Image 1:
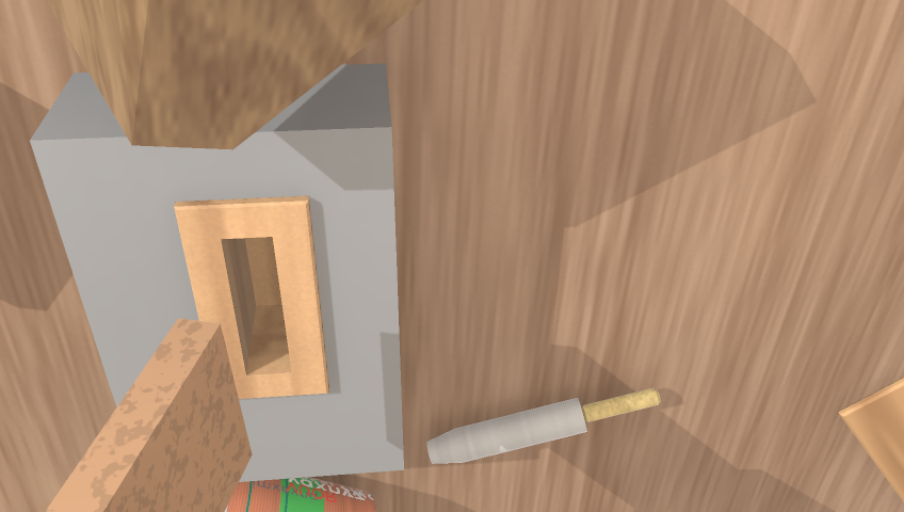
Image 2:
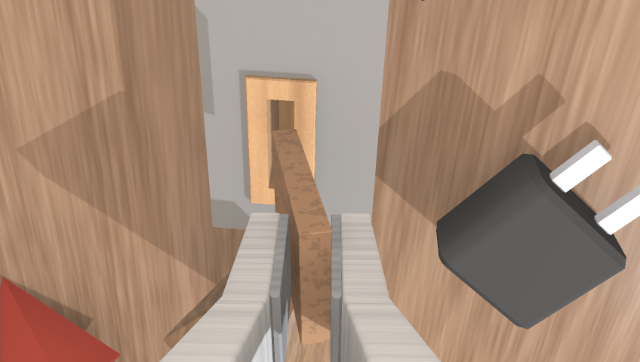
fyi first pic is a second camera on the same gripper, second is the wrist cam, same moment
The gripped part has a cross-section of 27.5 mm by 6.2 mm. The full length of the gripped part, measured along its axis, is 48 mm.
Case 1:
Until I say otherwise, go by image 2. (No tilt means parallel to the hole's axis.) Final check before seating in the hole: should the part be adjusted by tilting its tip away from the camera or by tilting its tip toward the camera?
It should be adjusted by tilting its tip 6.5° toward the camera.
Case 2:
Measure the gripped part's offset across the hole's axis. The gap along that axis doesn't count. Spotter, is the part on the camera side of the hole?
Yes
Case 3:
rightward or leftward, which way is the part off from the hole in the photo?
rightward
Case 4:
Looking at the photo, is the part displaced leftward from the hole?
No
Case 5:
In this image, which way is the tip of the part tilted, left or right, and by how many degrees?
Left, 15.5 degrees
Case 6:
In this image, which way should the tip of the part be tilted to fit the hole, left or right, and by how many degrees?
Right, 15.5 degrees
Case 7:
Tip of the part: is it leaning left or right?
Left.
